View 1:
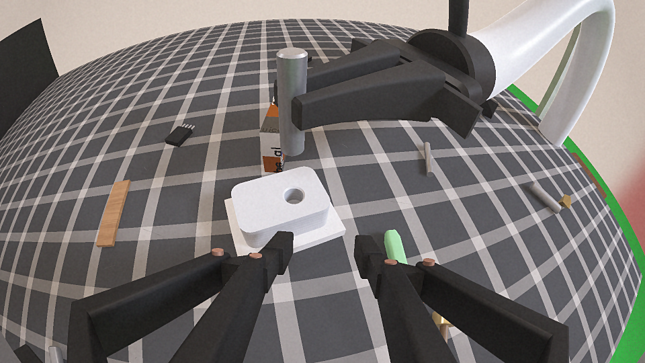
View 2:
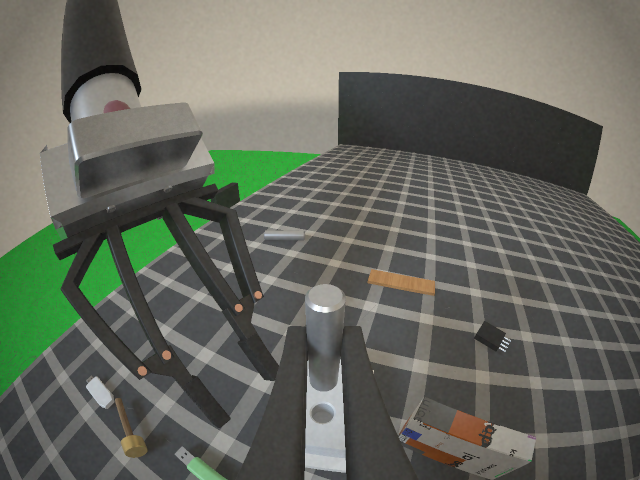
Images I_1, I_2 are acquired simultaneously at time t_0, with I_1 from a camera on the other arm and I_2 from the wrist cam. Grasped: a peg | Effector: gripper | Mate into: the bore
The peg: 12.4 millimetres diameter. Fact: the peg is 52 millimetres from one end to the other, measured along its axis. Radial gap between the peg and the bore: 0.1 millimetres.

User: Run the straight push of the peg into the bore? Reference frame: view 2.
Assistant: Yes. It's lined up and straight, so push it straight in.
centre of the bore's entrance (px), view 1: [293, 195]
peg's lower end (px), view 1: [292, 149]
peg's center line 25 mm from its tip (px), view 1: [291, 108]
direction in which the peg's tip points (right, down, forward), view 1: [-0.07, 0.65, 0.75]
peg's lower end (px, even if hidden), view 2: [323, 380]
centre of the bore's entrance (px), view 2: [322, 412]
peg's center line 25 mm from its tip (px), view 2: [324, 348]
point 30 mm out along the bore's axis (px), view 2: [323, 389]
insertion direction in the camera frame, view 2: [0.00, 0.86, 0.51]
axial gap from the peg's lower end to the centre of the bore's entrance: 3.87 cm
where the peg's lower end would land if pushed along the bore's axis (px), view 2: [322, 412]
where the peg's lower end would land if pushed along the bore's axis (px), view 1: [293, 195]
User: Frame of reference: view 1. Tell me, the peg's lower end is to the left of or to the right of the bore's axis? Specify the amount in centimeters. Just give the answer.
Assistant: 0.01 cm left
